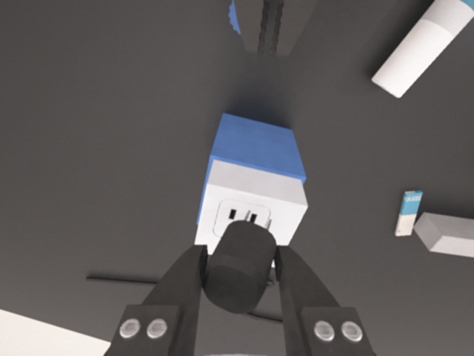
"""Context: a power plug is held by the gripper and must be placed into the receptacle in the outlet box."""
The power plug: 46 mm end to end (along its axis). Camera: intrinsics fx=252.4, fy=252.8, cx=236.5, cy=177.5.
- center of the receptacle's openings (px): (240, 222)
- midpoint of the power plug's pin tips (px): (256, 224)
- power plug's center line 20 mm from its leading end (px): (246, 249)
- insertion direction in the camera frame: [0.06, -0.56, 0.83]
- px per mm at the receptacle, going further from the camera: 1.2
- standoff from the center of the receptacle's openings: 7 mm
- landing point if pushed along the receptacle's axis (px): (256, 216)
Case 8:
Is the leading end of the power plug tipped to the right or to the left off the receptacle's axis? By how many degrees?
14.9 degrees right
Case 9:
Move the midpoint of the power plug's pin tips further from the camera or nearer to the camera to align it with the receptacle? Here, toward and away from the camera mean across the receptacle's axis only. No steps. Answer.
further
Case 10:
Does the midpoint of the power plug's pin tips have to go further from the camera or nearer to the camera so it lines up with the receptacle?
further
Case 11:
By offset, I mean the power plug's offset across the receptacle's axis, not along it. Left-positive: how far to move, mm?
9 mm
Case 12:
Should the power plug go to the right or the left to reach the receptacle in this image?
The left
